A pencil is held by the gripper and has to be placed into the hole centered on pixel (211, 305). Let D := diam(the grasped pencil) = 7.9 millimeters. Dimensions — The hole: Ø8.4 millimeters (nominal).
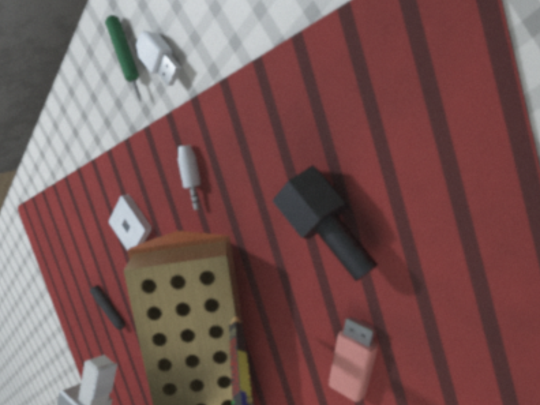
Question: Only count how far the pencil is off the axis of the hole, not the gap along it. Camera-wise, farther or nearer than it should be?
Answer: Farther
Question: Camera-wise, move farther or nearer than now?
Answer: Nearer
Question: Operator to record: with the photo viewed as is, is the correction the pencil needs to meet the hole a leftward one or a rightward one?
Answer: Leftward
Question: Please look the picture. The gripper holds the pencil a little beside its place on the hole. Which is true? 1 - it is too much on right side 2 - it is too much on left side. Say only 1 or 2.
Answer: 1
